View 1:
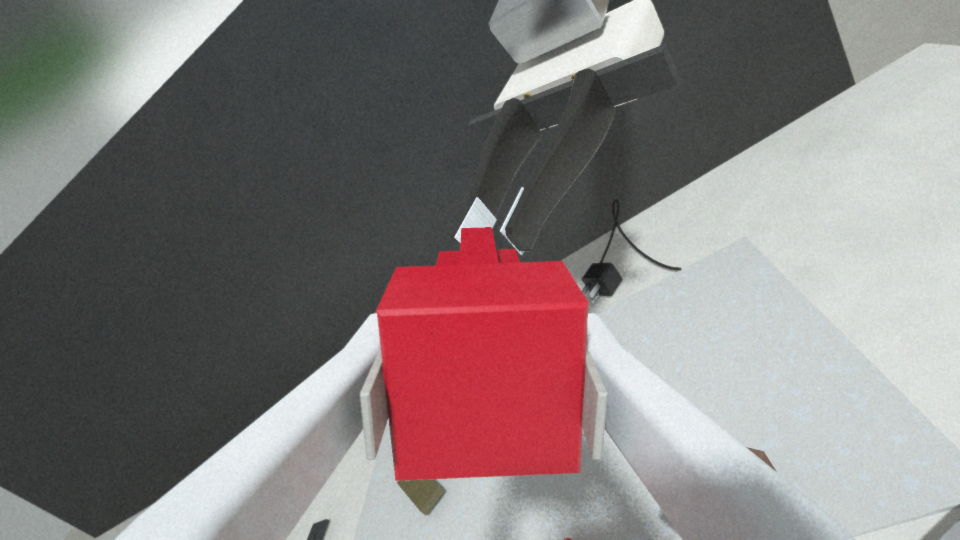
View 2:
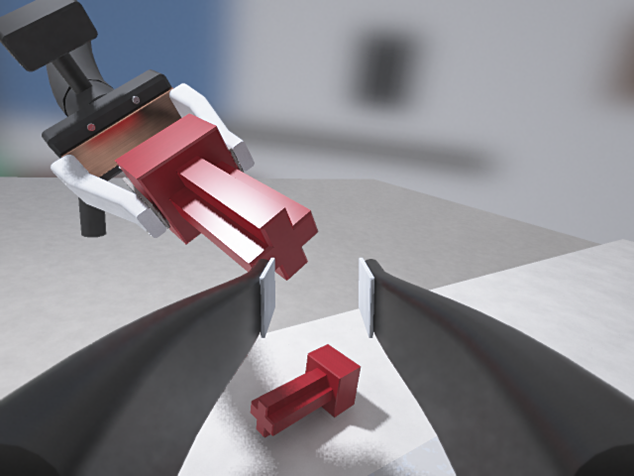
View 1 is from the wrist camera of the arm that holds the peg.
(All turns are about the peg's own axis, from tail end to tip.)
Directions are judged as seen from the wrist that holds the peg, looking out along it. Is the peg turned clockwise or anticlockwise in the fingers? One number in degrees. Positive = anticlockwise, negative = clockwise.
2
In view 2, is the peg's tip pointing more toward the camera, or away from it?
toward
